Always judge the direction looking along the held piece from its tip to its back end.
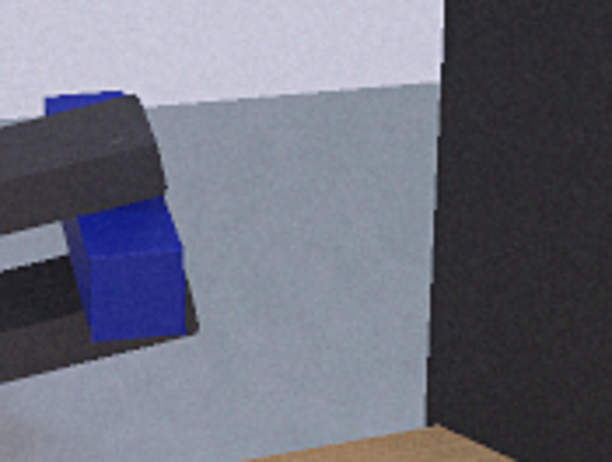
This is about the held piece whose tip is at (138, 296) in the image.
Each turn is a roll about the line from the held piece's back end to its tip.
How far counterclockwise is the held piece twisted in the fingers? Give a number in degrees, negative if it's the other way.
-10
